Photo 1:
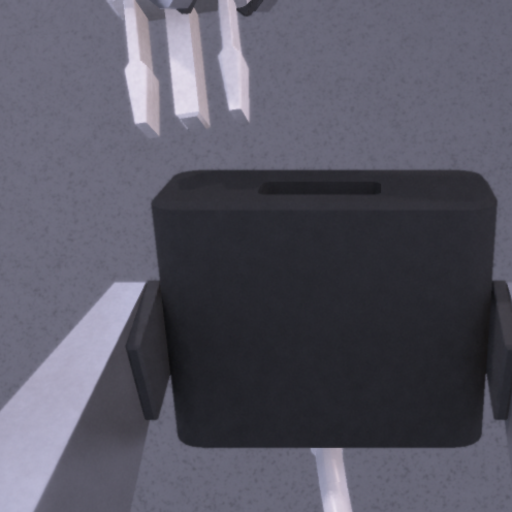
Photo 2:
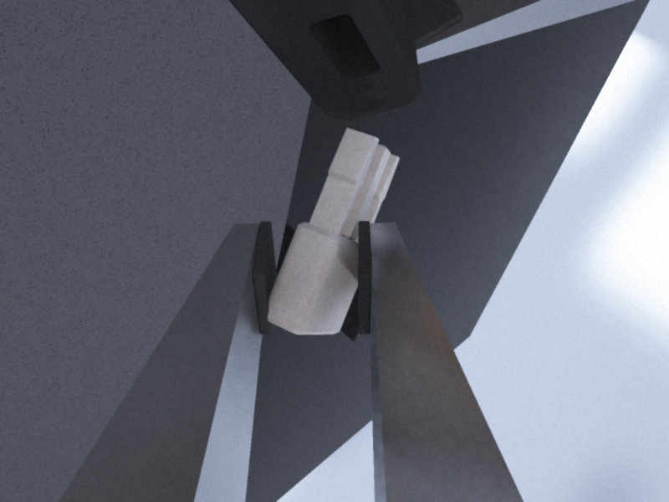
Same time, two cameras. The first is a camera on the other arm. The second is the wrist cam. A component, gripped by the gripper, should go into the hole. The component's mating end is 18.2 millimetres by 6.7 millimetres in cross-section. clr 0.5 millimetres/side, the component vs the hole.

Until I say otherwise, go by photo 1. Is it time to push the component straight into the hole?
Not yet. Tilt the component's tail end 3° to the right and 32° toward the viewer, pivoting on its leading end. Shift the component 19.0 mm to the right and 4.7 mm toward the viewer. Then push it straight in.

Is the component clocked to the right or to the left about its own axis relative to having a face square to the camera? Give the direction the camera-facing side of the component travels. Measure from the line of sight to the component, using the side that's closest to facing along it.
left

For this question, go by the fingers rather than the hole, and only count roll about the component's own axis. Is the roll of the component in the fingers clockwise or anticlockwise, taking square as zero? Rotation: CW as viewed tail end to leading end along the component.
anticlockwise

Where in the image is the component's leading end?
[193, 124]

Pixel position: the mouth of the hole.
[320, 188]

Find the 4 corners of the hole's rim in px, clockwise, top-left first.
[262, 181], [380, 181], [381, 194], [256, 194]

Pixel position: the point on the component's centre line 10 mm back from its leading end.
[187, 62]

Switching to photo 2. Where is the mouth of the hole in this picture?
[346, 49]

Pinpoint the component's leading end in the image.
[374, 143]

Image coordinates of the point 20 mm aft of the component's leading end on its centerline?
[338, 235]

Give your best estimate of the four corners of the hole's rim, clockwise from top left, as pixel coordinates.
[305, 25], [348, 12], [382, 70], [345, 80]

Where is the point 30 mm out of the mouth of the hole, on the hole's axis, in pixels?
[361, 205]

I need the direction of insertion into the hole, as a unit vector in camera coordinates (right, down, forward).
[-0.08, -0.95, 0.29]

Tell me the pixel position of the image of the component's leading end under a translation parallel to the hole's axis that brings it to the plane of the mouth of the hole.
[370, 101]

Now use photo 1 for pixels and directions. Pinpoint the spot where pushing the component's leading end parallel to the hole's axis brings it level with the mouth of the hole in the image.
[198, 184]
